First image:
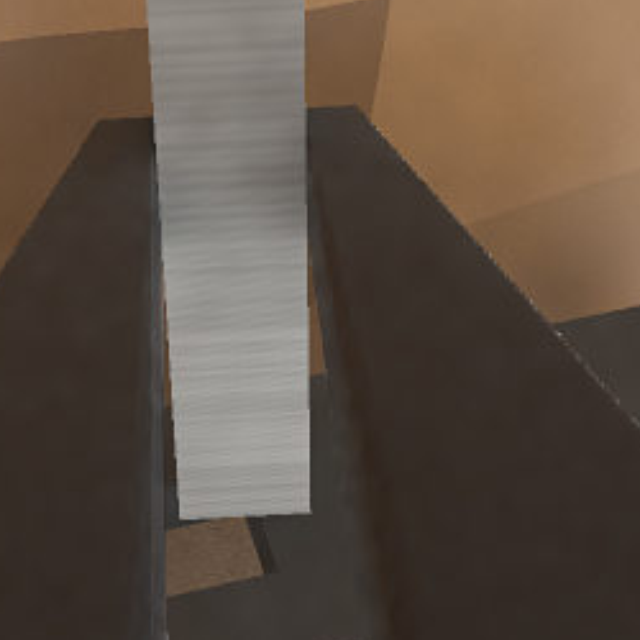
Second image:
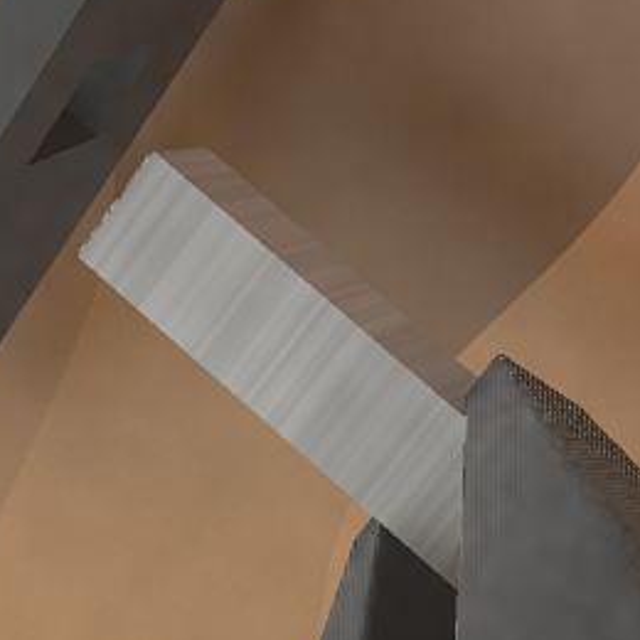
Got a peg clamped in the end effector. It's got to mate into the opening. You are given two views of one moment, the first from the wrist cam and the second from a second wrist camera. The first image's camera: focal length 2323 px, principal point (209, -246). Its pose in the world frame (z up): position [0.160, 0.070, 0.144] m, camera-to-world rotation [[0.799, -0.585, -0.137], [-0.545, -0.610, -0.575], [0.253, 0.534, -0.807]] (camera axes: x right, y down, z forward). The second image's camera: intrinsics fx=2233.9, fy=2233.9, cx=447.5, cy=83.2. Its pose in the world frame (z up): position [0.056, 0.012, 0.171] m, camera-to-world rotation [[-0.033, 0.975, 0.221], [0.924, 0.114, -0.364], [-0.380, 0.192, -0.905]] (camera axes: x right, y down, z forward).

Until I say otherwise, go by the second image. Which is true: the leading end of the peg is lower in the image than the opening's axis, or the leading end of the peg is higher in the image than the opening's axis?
lower

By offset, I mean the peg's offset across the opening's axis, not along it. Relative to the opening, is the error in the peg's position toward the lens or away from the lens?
Away from the lens

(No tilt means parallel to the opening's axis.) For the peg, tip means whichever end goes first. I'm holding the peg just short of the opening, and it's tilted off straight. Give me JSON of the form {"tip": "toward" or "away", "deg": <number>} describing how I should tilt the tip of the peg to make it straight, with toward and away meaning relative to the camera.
{"tip": "toward", "deg": 2}

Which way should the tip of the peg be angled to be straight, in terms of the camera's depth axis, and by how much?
Toward the camera, 2°

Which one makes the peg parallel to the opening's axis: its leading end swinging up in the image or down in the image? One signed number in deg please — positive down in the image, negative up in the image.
-1

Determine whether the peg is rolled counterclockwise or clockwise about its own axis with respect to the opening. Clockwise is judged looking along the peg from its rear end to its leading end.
clockwise
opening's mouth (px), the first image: (198, 533)
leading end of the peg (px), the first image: (241, 465)
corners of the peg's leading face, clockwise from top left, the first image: (176, 416), (301, 410), (310, 515), (180, 522)
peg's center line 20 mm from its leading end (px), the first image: (235, 294)
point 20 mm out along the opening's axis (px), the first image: (195, 363)
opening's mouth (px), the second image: (95, 101)
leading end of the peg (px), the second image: (140, 197)
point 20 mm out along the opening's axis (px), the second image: (285, 269)
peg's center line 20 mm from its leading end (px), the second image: (333, 364)
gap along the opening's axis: 7.4 mm
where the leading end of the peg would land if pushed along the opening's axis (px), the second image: (71, 136)
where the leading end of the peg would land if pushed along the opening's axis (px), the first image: (242, 525)
